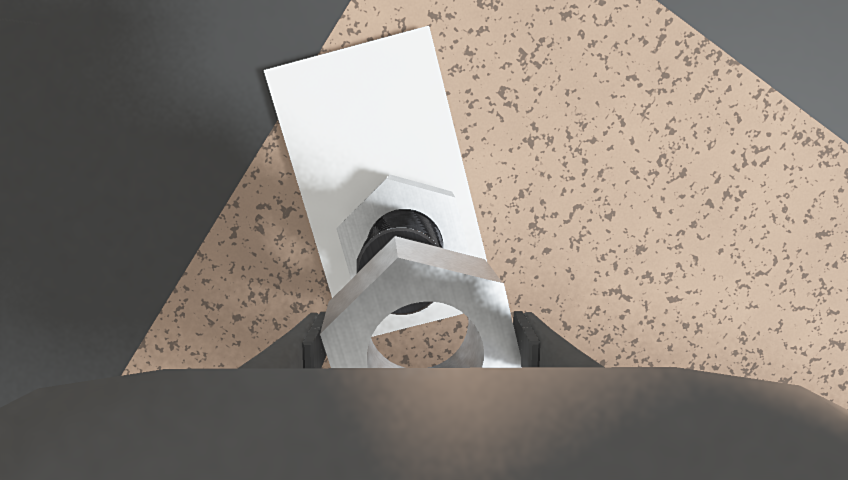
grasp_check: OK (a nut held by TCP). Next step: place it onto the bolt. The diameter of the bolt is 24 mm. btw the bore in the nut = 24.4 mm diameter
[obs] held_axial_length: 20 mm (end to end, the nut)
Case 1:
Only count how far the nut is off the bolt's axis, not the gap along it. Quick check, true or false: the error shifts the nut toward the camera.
False

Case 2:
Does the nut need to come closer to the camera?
Yes.

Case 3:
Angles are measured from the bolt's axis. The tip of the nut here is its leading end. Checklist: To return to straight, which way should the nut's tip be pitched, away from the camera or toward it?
The tip should be pitched 2° away from the camera.

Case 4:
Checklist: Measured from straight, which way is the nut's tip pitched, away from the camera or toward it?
The tip is pitched 2° toward the camera.
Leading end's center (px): (418, 322)
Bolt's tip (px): (401, 272)
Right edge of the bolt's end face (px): (443, 275)
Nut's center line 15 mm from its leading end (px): (423, 347)
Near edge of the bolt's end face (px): (404, 230)
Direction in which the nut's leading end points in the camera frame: [-0.09, -0.21, 0.97]
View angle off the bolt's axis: 14°
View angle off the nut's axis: 21°

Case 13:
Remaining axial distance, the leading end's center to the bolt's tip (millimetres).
Can't tell exactly when looking along the axis: roughly 4 to 19 mm. A side view would help.
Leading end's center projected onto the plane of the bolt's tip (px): (418, 310)
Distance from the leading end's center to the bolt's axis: 11.1 mm
